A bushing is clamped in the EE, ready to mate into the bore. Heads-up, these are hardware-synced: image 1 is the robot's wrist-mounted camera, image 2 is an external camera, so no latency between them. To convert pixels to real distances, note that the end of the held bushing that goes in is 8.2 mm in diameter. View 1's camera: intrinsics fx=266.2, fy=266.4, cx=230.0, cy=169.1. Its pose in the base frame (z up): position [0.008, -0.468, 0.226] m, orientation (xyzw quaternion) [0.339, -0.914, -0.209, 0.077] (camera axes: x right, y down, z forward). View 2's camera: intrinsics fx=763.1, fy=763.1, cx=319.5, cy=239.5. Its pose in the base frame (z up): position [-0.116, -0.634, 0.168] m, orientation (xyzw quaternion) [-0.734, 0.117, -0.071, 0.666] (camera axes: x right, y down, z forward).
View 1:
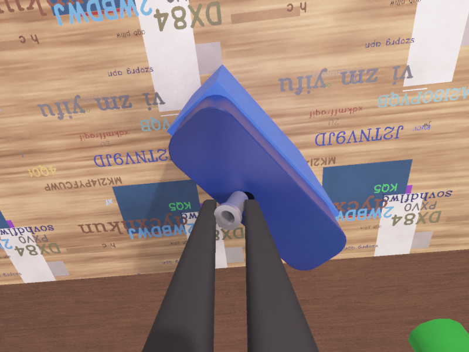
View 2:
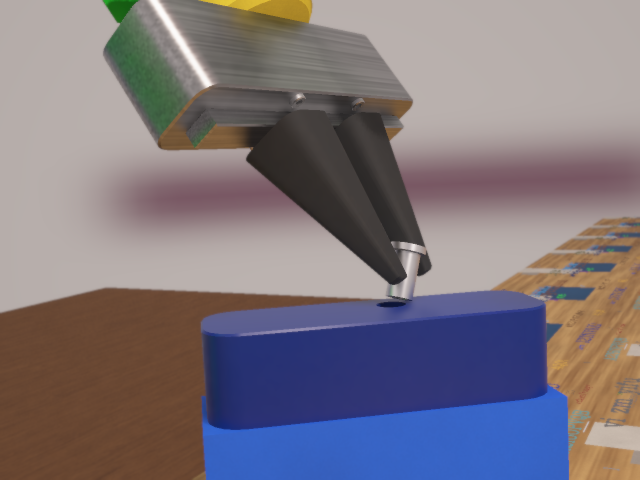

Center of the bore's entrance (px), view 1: (245, 200)
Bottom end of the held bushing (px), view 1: (239, 199)
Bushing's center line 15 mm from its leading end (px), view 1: (227, 216)
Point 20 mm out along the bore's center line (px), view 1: (247, 228)
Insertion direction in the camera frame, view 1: [0.00, -0.43, 0.90]
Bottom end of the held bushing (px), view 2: (398, 298)
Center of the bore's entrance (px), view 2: (390, 304)
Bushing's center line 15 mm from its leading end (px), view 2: (407, 249)
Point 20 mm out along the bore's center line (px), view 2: (388, 237)
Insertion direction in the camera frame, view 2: [0.05, 0.99, 0.10]
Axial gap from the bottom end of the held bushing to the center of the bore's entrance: 0.002 m
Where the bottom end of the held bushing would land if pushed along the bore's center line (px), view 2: (399, 303)
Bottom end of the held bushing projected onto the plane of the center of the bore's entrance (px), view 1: (239, 197)

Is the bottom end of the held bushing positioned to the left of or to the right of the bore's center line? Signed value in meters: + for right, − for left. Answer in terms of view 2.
0.002

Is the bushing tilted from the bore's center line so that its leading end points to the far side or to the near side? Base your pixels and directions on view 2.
Near side

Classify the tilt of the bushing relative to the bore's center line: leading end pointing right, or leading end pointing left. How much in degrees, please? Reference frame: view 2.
Left, 13 degrees

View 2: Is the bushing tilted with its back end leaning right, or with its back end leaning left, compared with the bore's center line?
Right

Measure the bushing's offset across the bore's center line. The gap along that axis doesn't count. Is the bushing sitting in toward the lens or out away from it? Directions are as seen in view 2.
out

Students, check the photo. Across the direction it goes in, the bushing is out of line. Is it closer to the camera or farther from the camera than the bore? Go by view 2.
Farther
